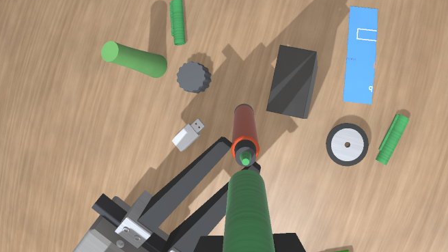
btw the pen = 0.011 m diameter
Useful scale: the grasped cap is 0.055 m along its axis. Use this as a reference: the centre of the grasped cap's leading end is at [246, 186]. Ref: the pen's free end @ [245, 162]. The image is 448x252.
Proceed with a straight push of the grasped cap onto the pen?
Yes. It's lined up and straight, so push it straight on.
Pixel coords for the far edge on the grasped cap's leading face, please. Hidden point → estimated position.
[247, 202]
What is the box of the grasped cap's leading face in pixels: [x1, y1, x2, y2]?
[228, 169, 264, 202]
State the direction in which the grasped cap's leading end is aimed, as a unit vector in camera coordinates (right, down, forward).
[0.00, -0.19, 0.98]
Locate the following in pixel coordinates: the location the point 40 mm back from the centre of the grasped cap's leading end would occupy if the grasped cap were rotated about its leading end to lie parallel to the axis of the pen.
[248, 242]
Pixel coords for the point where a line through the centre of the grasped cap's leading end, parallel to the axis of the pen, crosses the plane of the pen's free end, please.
[245, 161]
